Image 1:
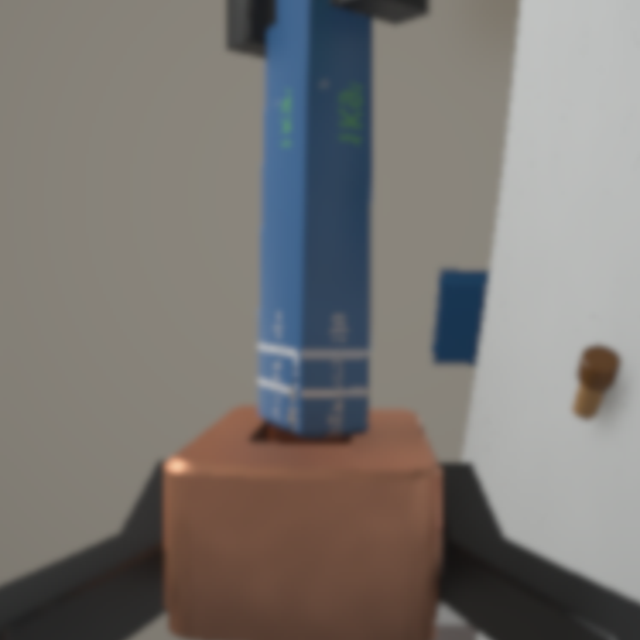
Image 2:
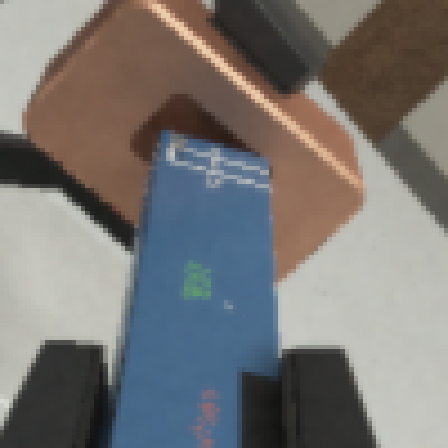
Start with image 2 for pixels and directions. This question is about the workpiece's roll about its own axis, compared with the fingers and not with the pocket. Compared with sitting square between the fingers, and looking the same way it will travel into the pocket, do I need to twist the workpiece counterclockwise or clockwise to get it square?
counterclockwise
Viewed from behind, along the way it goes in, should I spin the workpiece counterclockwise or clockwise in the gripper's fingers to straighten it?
counterclockwise
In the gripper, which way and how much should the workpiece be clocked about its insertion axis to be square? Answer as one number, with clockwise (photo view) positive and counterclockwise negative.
-16°
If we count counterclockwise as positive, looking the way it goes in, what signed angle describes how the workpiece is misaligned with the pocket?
26°
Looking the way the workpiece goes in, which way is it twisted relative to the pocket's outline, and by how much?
Counterclockwise, 26°
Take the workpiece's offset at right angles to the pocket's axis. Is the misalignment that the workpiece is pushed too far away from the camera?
Yes
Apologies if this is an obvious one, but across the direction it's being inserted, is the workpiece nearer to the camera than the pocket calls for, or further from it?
further
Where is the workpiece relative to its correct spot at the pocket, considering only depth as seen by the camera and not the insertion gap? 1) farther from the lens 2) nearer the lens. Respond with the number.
1
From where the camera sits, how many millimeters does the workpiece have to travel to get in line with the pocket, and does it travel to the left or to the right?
1.1 mm, to the left
